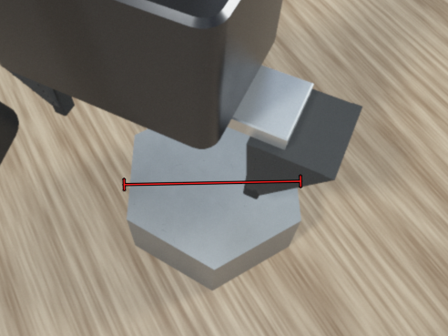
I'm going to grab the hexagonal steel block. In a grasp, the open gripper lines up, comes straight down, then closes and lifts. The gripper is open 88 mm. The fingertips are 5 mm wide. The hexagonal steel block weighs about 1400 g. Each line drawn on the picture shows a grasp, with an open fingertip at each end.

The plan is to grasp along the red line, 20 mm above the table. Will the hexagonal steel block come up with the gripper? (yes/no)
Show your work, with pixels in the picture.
Open fingertips: [124, 184] and [300, 181]
Way in: clear.
The fingers overlap it by 13 mm from their tips.
Width at the pads: 77 mm
Once gripped, the pads press on it head-on.
Weight: about 1400 g
Center of mass: [212, 191], 3 mm horizontally from the middle of where it's gripped
The pads can hold that.
Answer: yes
